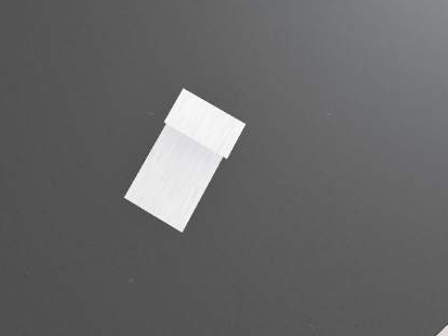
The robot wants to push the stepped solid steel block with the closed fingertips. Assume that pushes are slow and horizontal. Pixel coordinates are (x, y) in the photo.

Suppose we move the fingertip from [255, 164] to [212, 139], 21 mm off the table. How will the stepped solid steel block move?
It slides, and turns counterclockwise by about 10° (seen from above).
